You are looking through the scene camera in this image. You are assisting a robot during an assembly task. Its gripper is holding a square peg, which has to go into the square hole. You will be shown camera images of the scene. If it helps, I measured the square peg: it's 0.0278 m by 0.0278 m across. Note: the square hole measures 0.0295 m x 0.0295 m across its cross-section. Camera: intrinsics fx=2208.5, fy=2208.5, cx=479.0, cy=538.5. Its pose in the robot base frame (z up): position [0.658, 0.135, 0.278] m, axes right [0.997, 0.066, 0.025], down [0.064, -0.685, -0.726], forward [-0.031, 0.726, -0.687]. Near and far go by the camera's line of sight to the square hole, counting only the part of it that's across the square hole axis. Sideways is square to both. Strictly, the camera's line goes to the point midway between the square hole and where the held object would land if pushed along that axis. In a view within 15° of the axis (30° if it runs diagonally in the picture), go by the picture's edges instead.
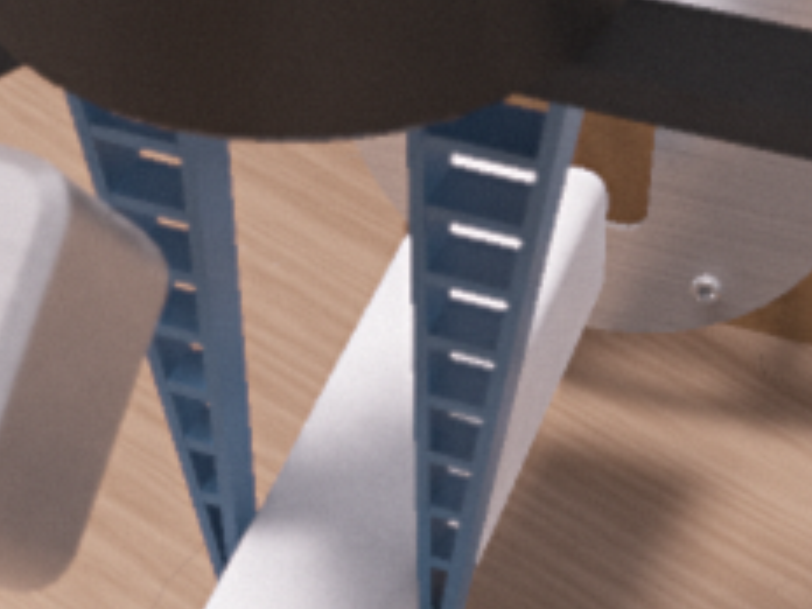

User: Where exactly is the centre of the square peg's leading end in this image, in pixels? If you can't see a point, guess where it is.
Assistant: [529, 216]
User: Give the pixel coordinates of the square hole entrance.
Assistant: [572, 148]
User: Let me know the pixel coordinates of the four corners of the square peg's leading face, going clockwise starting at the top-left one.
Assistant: [458, 144], [602, 175], [598, 286], [461, 255]
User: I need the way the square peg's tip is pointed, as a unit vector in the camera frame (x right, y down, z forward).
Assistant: [0.33, -0.73, 0.60]
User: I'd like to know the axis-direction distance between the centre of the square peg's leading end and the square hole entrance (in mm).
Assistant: 23 mm
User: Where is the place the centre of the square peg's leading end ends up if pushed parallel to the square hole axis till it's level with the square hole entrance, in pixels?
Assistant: [572, 148]
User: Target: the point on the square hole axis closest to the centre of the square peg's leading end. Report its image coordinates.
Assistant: [529, 217]
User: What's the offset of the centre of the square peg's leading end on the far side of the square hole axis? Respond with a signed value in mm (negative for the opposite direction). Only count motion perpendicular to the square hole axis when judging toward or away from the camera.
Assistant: 0
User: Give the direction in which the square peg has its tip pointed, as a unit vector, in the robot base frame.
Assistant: [0.26, 0.96, 0.12]
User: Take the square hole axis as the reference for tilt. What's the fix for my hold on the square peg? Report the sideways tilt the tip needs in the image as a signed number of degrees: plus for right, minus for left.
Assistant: 4°
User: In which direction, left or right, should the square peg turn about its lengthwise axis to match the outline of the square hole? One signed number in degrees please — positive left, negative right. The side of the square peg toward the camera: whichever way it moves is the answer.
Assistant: 0
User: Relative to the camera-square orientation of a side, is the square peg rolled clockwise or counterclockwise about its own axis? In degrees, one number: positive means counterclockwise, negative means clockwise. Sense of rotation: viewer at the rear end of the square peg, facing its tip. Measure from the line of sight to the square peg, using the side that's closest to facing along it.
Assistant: 19
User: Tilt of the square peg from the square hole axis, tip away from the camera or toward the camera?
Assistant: Toward
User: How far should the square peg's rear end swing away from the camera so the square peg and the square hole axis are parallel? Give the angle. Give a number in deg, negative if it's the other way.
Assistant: -6
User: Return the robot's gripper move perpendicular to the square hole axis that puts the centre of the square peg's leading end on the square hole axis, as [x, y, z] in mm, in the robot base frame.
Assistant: [0.0, 0.0, -0.1]
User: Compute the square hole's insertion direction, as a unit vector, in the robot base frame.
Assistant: [0.29, 0.96, 0.00]
